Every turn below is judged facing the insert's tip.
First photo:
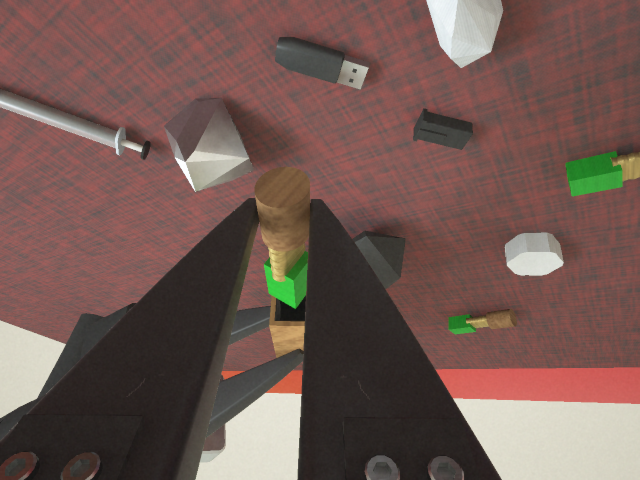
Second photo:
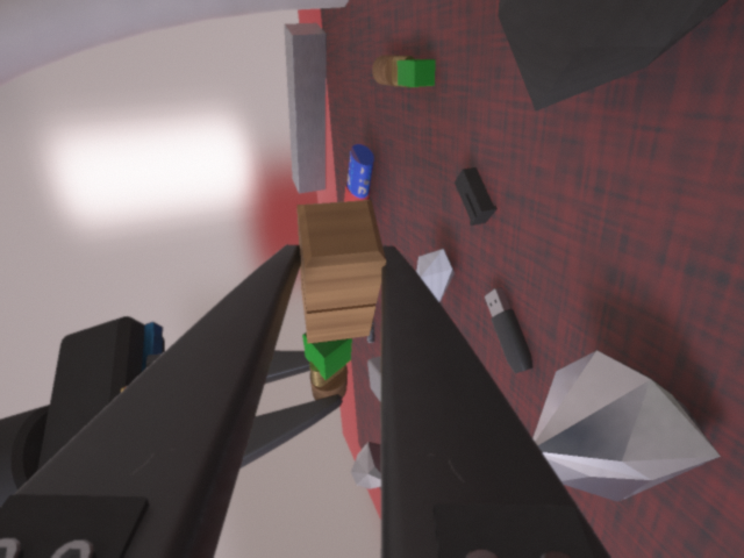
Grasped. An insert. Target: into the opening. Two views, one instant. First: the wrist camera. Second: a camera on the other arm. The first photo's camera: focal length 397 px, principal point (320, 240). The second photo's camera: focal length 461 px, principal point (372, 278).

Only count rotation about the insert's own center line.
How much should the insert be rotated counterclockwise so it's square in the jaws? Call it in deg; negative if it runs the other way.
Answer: -31
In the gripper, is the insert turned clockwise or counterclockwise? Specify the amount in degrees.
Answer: Counterclockwise, 31 deg
